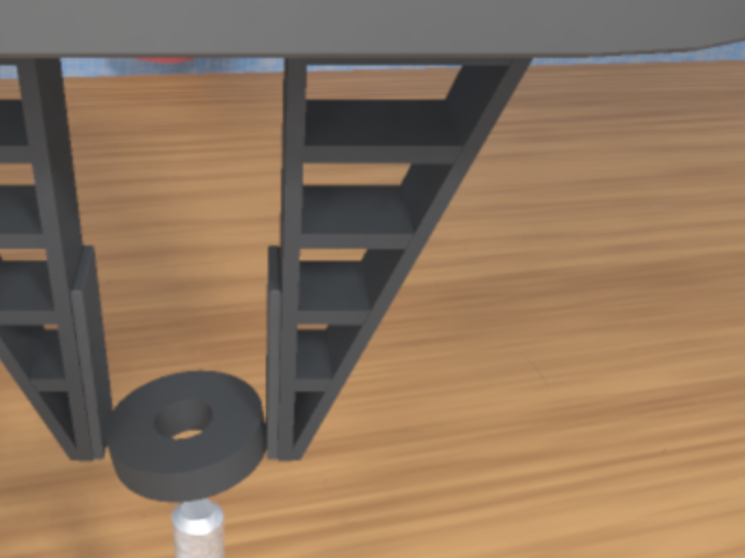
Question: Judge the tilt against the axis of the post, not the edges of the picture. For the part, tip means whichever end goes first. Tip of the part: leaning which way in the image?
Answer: Right
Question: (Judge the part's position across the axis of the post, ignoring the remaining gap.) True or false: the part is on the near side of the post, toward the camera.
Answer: False
